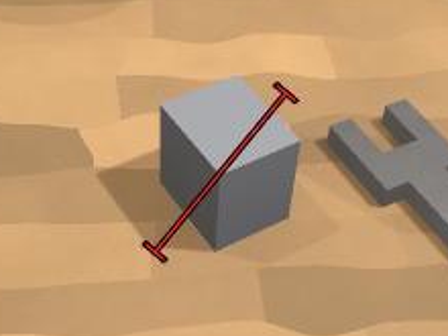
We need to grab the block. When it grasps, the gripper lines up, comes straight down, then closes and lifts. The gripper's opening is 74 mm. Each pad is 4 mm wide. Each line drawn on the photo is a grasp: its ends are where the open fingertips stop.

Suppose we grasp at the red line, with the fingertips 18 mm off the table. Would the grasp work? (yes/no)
yes
